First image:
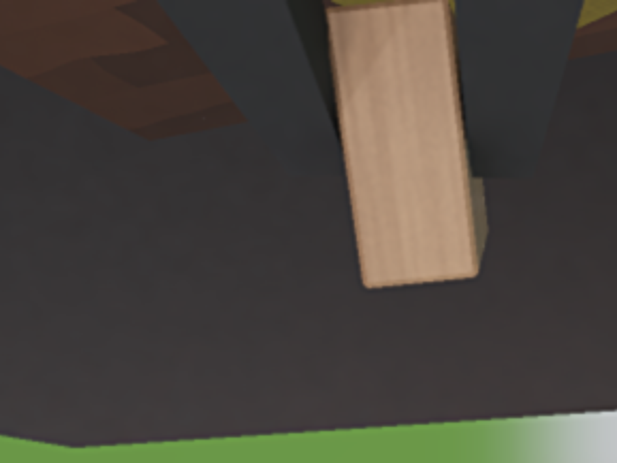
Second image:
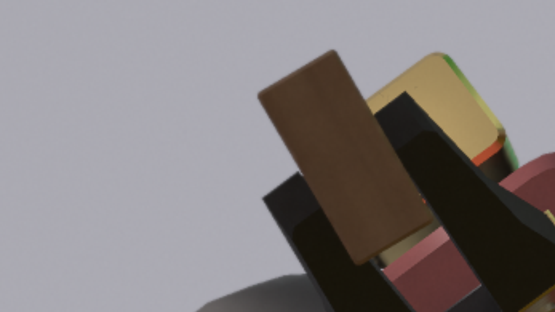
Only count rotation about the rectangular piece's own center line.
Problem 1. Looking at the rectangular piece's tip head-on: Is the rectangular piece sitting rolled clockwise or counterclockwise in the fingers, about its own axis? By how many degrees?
Clockwise, 6°
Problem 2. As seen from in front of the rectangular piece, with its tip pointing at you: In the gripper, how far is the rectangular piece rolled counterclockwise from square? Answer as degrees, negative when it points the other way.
-6
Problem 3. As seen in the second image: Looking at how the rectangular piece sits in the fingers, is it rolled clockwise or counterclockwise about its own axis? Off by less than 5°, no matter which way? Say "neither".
Clockwise
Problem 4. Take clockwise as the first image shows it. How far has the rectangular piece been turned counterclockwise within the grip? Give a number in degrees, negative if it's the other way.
+6
